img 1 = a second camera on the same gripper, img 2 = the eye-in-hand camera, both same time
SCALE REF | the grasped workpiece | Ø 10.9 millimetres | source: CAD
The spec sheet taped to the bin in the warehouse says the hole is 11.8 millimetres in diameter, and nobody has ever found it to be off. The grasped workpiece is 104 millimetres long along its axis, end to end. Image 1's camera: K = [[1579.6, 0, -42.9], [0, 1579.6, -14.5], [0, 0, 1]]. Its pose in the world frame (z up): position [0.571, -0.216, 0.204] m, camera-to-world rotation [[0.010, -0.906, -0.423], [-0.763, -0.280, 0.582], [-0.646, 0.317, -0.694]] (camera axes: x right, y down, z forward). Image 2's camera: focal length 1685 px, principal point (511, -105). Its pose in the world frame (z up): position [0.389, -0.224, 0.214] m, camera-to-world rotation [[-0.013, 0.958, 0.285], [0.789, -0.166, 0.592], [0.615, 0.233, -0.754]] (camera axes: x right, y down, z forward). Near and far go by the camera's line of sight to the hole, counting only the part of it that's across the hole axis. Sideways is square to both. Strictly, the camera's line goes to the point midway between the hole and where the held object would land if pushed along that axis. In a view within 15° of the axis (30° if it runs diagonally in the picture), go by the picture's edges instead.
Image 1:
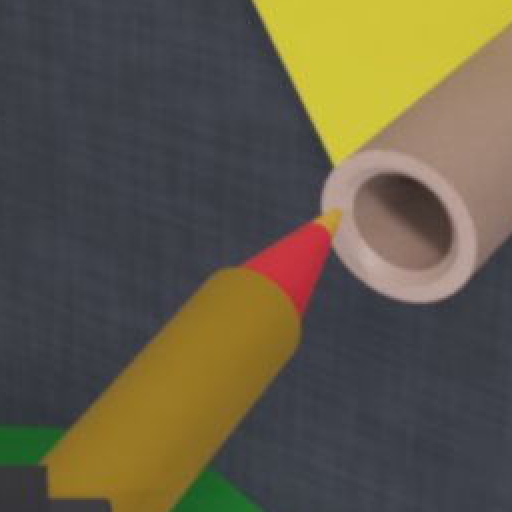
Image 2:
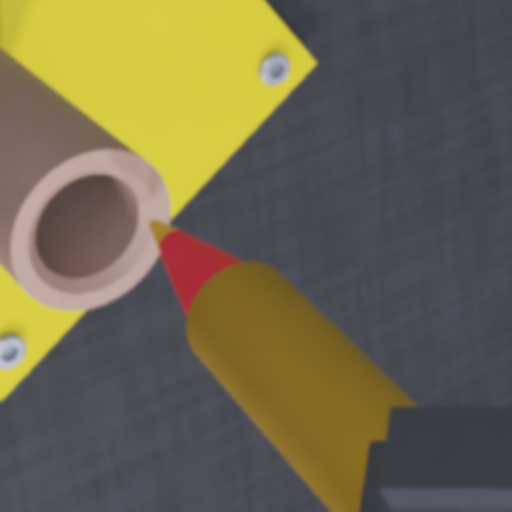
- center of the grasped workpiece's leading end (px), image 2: (154, 224)
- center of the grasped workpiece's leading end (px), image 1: (338, 211)
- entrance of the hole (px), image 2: (93, 230)
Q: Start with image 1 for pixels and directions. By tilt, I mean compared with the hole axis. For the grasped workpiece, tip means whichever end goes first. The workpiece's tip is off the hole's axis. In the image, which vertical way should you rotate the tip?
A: Down
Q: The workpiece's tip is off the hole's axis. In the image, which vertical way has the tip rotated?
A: Up
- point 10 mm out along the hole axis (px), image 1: (353, 267)
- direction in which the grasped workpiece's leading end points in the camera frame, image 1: [0.57, -0.36, 0.74]
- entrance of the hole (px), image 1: (396, 226)
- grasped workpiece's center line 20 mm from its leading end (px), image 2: (229, 303)
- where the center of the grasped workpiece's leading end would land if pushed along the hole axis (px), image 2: (145, 217)
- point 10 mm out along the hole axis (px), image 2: (135, 268)
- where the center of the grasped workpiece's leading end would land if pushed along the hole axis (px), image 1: (346, 204)
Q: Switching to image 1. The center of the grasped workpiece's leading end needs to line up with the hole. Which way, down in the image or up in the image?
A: down
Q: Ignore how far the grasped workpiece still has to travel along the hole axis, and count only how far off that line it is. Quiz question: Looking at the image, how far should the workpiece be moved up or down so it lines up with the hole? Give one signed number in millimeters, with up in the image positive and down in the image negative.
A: -5 mm
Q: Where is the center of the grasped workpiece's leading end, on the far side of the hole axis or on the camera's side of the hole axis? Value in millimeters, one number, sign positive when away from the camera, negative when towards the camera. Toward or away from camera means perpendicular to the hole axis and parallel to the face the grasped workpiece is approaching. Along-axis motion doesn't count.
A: 3
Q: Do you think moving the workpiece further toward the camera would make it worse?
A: No
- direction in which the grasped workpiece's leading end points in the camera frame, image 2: [-0.54, -0.23, 0.81]
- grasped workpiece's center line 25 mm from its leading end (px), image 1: (238, 329)
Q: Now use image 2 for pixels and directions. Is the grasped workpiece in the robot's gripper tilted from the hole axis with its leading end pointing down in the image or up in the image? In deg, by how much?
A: 4° up
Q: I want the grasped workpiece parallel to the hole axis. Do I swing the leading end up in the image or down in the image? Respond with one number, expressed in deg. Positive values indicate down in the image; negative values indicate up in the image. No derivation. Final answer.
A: 4
